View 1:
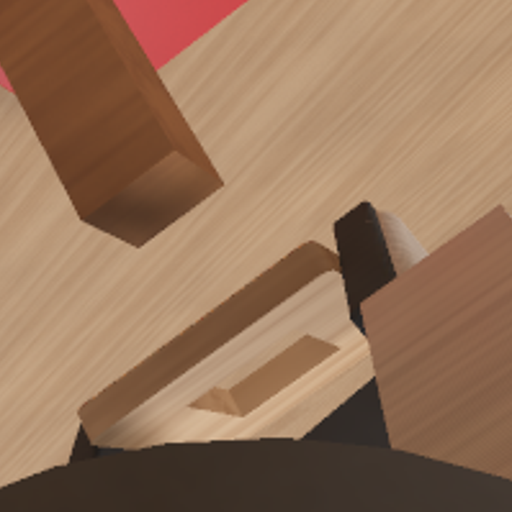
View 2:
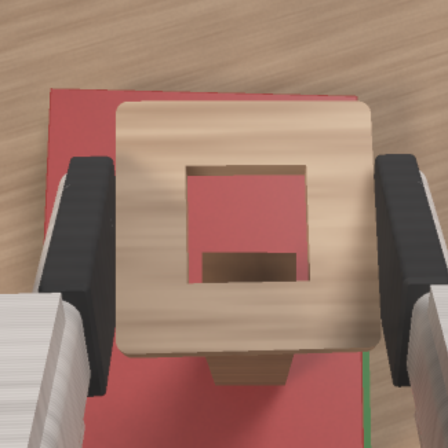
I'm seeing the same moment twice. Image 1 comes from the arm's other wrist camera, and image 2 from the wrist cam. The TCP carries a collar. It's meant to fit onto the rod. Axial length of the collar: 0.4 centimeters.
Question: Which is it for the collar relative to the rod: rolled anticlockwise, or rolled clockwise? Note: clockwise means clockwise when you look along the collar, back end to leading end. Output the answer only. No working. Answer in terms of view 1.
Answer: Anticlockwise
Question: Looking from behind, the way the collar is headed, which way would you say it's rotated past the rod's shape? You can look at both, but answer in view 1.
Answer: Counterclockwise.
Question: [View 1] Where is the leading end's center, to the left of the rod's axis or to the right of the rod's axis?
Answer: Right
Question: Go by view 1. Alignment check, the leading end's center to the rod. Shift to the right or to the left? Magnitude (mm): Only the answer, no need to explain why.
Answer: 1 mm left
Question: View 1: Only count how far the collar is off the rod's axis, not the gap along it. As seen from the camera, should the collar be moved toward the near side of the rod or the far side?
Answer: near
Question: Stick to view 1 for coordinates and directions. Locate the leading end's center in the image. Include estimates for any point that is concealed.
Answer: (250, 347)
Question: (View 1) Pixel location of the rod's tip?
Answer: (155, 202)
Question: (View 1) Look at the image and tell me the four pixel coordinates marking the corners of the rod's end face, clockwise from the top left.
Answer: (81, 220), (174, 150), (225, 184), (138, 248)
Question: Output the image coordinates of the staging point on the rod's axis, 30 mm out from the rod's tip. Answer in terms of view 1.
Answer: (267, 399)
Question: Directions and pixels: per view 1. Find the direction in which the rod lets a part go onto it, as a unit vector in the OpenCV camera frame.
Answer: [-0.47, -0.77, 0.43]
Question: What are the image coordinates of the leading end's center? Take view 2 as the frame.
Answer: (247, 231)
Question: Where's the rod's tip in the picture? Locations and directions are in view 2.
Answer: (249, 298)
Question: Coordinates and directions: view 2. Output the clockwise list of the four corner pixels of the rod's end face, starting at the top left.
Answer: (202, 251), (296, 252), (296, 344), (201, 344)
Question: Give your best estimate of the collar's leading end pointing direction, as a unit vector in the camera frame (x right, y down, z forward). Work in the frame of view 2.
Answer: [-0.09, 0.18, 0.98]
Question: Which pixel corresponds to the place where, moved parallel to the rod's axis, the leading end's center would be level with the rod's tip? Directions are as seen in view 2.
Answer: (248, 268)
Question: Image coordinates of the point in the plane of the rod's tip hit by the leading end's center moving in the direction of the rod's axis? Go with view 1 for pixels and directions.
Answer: (173, 211)
